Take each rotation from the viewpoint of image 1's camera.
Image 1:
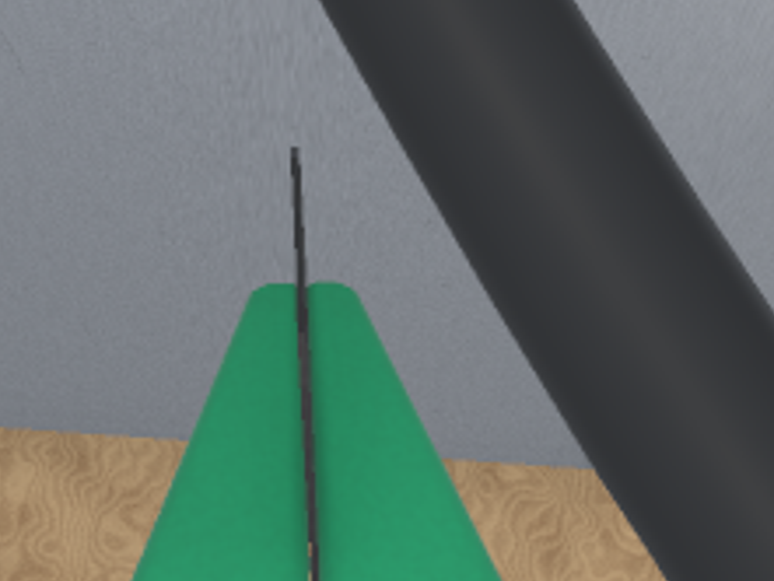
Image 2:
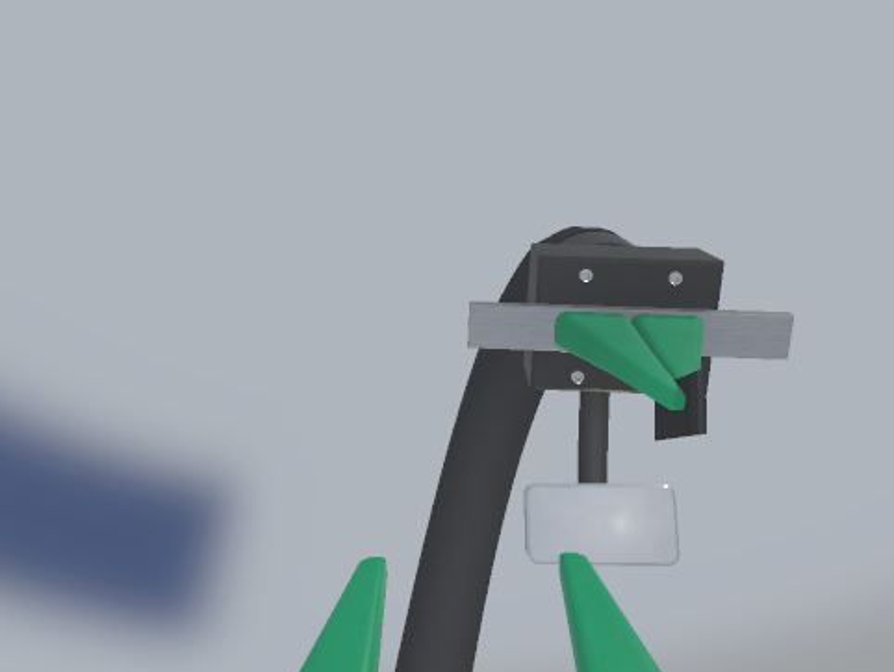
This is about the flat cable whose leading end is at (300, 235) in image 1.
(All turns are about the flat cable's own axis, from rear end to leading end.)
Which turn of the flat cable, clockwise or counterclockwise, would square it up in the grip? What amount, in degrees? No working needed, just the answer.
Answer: 1 degree clockwise
